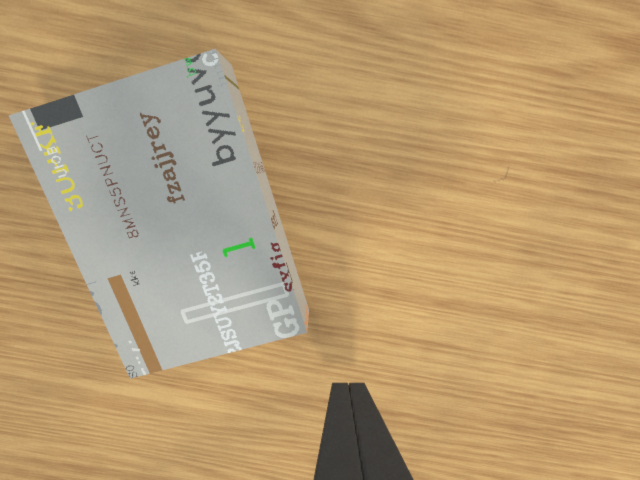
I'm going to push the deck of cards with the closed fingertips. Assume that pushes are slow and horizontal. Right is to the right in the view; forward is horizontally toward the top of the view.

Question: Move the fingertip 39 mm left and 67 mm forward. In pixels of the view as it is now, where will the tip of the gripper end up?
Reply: (234, 219)

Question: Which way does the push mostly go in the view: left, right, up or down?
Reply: up

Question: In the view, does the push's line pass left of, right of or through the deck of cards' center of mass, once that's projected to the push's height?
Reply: Right of it

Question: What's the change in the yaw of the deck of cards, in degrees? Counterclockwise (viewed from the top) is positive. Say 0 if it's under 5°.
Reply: 22

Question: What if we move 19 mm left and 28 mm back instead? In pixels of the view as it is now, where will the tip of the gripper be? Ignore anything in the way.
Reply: (298, 456)

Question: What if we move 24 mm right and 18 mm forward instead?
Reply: (413, 353)
